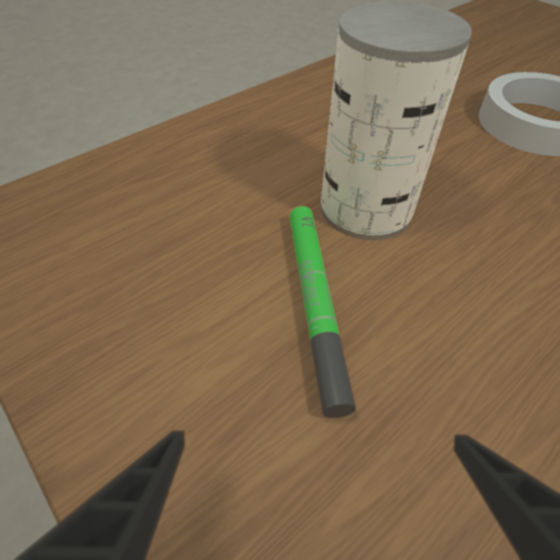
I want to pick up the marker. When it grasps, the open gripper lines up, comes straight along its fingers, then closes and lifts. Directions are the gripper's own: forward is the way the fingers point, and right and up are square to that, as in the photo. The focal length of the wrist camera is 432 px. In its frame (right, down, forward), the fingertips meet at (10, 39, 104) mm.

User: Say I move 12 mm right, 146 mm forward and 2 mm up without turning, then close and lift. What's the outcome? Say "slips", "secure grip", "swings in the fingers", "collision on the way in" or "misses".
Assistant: secure grip

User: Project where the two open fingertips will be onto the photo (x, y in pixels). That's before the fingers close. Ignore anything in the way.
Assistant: (261, 298) and (374, 299)
